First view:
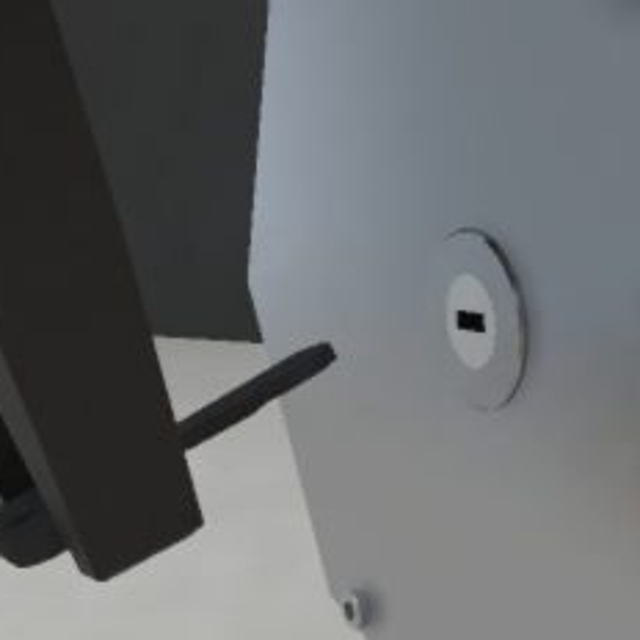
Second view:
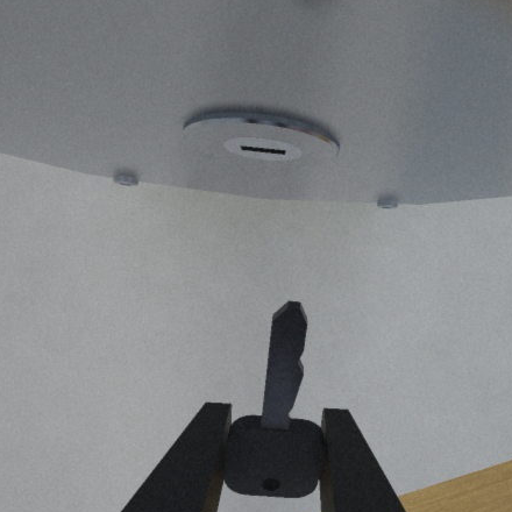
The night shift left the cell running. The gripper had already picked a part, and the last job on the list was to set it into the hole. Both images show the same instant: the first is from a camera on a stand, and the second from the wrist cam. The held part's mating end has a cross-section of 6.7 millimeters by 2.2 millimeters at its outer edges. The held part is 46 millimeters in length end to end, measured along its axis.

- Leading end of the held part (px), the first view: x=330, y=349
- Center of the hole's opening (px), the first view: x=470, y=321
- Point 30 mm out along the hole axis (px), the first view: x=269, y=351
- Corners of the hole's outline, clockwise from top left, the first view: x=456, y=309, x=484, y=313, x=485, y=333, x=457, y=328
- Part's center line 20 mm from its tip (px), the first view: x=194, y=430
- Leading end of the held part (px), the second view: x=294, y=304
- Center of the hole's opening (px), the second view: x=263, y=150
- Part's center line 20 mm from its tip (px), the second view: x=282, y=396
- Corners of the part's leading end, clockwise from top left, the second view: x=288, y=300, x=300, y=301, x=300, y=308, x=288, y=307
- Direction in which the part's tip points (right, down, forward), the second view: [0.13, -0.92, -0.37]
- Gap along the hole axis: 25 mm
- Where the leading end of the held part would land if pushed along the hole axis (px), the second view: x=305, y=154
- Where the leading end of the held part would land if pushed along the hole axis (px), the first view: x=498, y=324
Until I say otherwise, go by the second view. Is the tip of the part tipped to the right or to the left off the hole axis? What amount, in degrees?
Right, 1.5°
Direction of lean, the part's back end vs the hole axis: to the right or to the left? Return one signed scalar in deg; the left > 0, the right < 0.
1.5
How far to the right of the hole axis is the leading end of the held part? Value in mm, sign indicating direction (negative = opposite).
7
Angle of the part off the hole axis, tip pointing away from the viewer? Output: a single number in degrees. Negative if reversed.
-21.2
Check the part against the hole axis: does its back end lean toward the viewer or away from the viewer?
Away
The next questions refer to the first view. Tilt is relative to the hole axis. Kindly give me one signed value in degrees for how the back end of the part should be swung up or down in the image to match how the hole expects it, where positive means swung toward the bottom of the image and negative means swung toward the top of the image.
-20.7°
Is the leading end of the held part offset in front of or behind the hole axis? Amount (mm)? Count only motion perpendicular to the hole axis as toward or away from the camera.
In front, 7 mm
